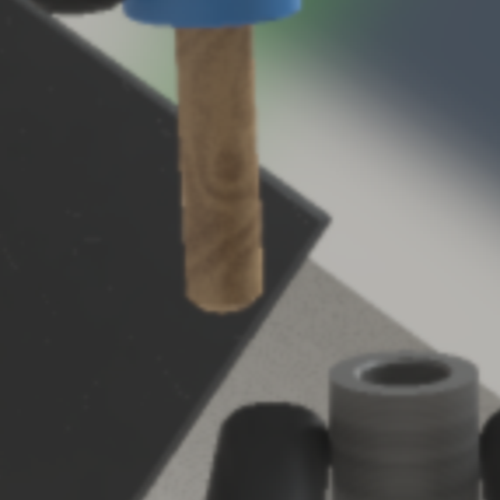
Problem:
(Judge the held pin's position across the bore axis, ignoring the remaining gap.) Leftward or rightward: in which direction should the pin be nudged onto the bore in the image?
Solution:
Rightward

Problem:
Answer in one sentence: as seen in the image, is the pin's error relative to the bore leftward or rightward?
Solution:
Its error is leftward.

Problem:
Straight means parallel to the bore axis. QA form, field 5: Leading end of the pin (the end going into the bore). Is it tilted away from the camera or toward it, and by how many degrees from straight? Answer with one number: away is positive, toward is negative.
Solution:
7°

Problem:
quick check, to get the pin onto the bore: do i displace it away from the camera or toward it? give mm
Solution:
toward the camera, 24 mm
